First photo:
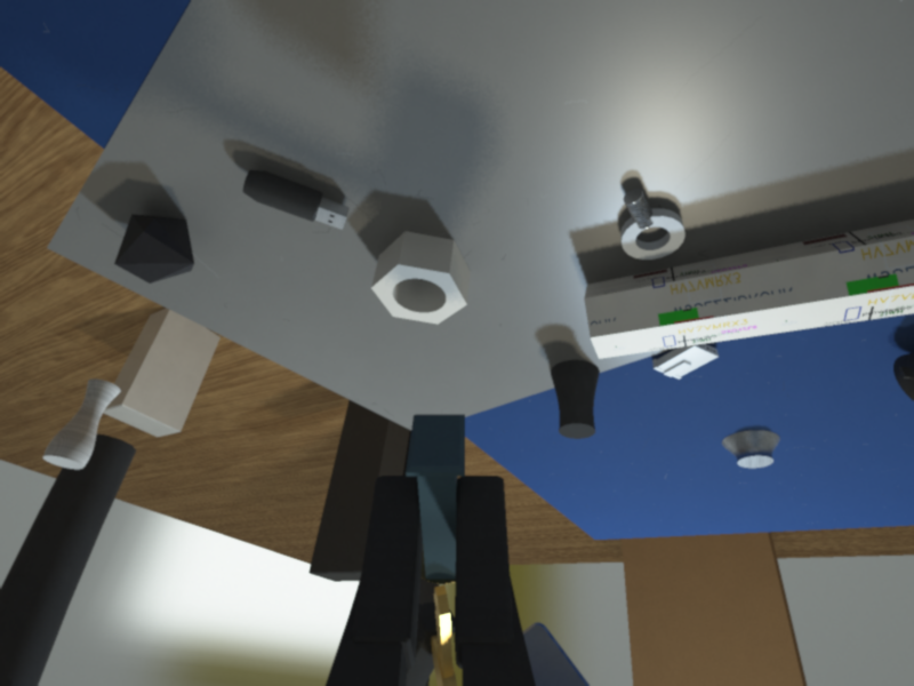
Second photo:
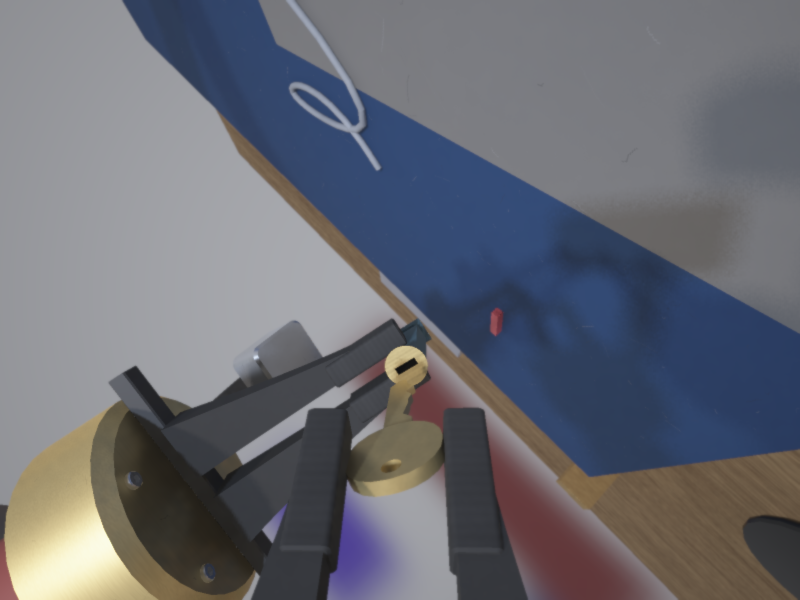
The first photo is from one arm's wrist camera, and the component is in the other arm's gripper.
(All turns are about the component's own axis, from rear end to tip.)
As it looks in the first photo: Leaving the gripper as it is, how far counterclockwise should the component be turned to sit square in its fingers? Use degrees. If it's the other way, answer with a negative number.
16
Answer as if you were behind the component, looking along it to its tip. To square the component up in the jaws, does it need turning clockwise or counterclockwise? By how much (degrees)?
clockwise, 16 deg
